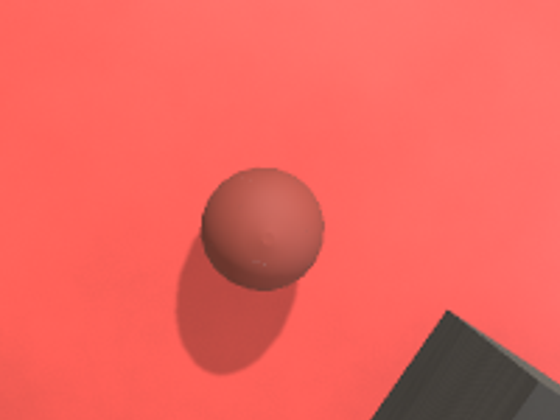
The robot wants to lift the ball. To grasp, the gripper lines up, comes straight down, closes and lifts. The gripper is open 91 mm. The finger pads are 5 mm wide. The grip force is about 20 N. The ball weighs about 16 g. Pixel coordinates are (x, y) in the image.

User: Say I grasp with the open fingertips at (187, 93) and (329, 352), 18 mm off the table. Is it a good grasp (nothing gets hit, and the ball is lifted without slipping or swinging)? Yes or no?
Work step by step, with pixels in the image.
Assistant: Way in: clear.
The fingers overlap it by 20 mm from their tips.
Width at the pads: 37 mm
Once gripped, the pads press on it head-on.
Weight: about 16 g
Center of mass: (262, 228), 1 mm horizontally from the middle of where it's gripped
The pads can hold that.
Answer: Yes
